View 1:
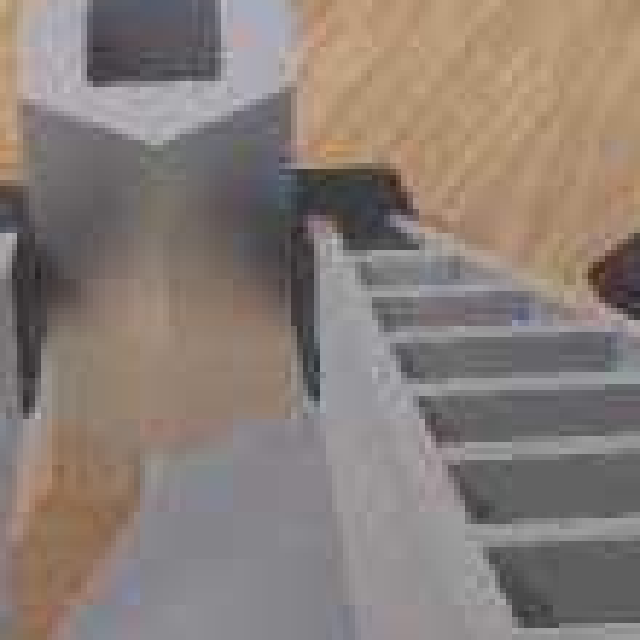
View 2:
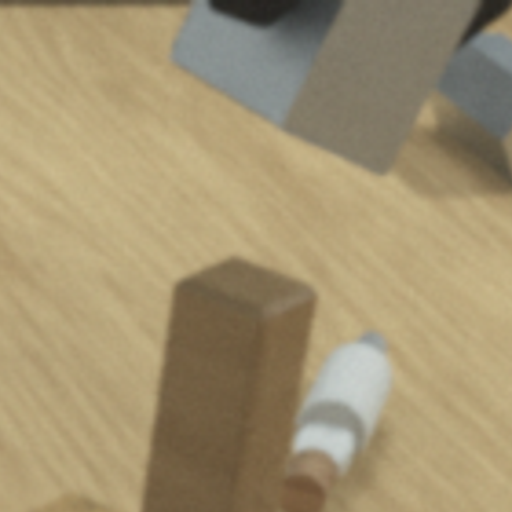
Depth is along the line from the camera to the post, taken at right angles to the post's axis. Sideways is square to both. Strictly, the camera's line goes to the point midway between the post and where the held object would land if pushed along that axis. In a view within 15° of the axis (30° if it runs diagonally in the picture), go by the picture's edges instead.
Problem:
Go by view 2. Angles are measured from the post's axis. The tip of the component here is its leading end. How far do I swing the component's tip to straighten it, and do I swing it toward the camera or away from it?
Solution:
12.2°, away from the camera

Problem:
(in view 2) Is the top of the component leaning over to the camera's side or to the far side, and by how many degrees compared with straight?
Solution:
To the far side, 12.2 degrees.

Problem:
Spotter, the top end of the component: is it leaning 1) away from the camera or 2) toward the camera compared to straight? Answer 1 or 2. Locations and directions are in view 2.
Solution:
1

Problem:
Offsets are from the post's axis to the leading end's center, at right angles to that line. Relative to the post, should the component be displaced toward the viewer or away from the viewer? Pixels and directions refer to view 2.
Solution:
Away from the viewer

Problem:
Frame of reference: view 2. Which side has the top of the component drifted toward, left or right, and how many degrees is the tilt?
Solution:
Right, 18.5°
